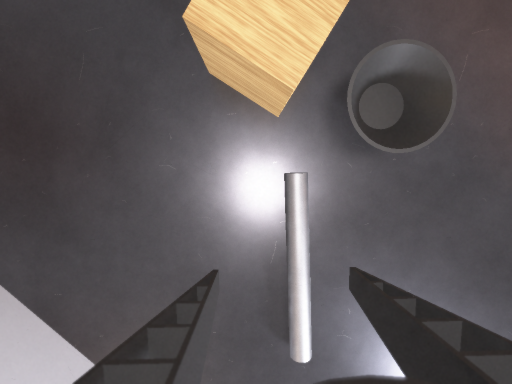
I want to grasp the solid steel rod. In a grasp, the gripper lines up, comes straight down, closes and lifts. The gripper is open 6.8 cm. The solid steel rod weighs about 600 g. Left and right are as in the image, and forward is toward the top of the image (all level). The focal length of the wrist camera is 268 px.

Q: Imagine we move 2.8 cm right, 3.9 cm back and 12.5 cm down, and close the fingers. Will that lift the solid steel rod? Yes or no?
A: Yes

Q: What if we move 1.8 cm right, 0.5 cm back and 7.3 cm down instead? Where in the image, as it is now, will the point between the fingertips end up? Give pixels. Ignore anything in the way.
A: [295, 245]

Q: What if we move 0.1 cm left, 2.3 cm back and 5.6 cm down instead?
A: [273, 276]
